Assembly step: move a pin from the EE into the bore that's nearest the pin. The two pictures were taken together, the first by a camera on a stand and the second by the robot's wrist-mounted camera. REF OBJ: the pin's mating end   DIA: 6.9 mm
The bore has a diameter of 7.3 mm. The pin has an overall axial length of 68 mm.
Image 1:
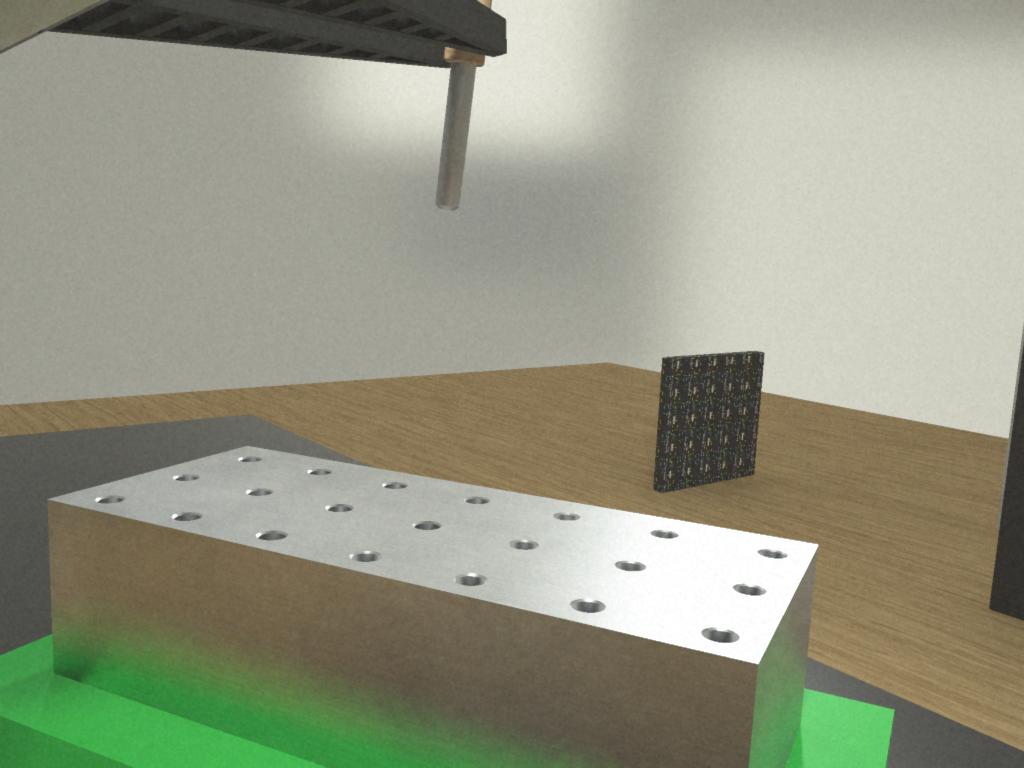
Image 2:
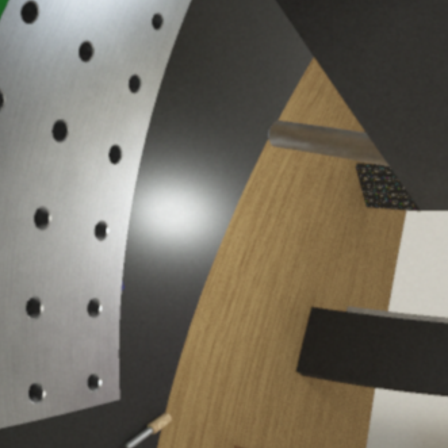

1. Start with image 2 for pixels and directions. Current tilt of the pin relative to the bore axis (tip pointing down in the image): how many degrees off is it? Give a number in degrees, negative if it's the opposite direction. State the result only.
-6

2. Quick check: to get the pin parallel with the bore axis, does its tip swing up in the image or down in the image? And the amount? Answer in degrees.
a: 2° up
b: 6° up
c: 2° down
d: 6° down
d

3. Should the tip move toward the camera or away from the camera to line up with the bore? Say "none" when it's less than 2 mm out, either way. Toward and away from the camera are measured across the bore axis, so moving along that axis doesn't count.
toward

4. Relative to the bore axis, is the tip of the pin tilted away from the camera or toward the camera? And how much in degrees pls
4° away

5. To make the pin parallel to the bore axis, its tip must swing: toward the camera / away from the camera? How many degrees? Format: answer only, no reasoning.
4° toward

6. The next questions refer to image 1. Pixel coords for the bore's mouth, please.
x=427, y=525

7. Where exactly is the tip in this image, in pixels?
x=446, y=209

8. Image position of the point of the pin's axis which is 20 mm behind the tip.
x=455, y=135

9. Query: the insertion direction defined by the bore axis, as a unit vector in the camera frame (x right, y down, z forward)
[-0.04, 0.99, 0.16]

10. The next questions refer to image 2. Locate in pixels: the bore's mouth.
x=60, y=130

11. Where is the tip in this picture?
x=272, y=133

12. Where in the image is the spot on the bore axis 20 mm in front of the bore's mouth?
x=90, y=129

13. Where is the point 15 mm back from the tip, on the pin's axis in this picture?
x=323, y=140

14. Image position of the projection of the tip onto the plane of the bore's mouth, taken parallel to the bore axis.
x=73, y=134

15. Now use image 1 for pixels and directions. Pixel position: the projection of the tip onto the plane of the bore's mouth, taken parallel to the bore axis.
x=437, y=519
